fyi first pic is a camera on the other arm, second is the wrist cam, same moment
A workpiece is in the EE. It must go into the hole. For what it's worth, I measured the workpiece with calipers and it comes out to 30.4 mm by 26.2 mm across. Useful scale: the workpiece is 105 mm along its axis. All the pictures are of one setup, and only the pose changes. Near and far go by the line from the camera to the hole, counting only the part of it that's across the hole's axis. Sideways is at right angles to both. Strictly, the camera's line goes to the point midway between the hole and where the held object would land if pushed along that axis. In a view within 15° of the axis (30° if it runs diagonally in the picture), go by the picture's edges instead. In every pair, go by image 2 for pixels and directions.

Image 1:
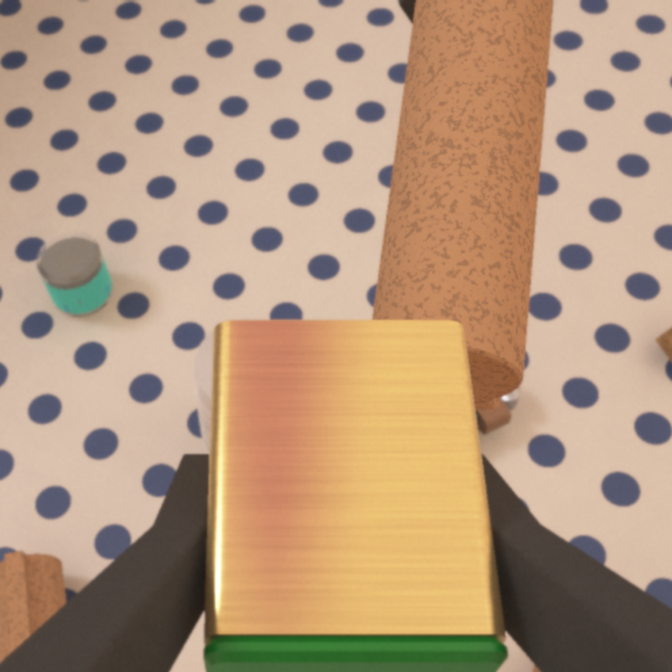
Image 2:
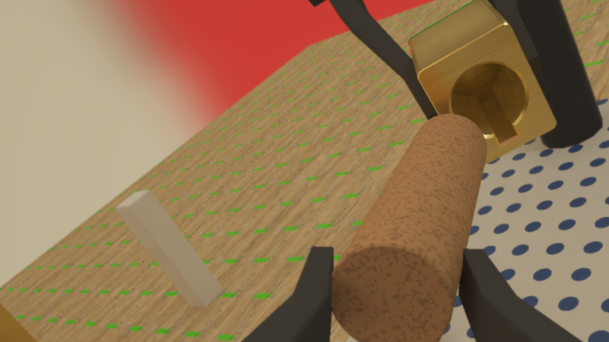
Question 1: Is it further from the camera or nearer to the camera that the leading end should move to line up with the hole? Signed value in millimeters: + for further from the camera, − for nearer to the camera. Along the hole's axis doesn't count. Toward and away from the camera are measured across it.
-7.7
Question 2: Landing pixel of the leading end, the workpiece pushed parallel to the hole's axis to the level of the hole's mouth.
[447, 141]

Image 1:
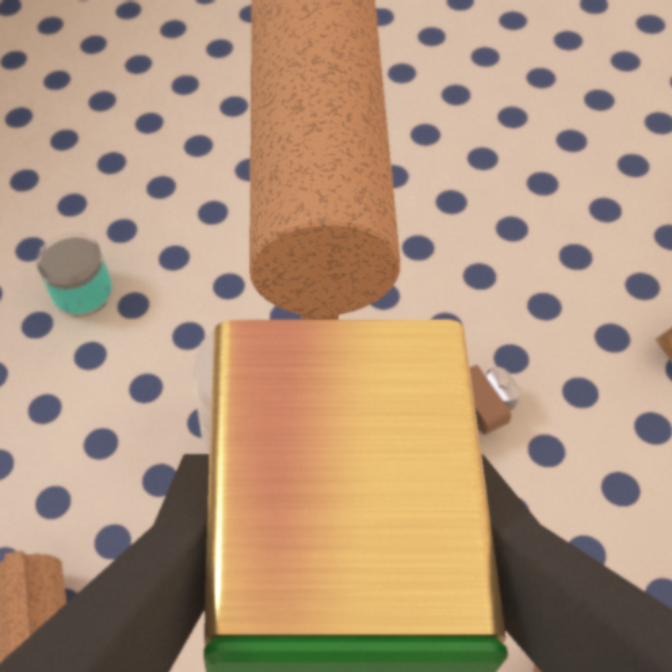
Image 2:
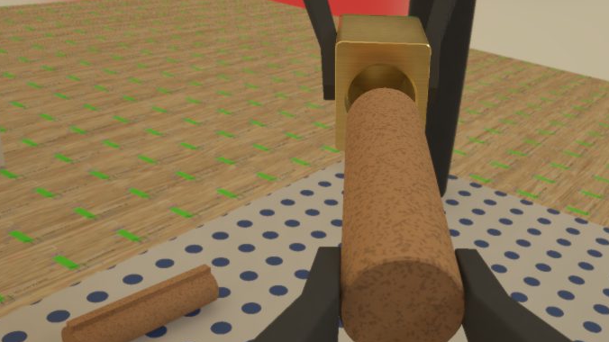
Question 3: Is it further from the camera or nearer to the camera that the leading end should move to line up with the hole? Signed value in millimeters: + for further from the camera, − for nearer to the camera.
0.0
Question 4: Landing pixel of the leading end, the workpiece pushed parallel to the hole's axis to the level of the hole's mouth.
[381, 99]
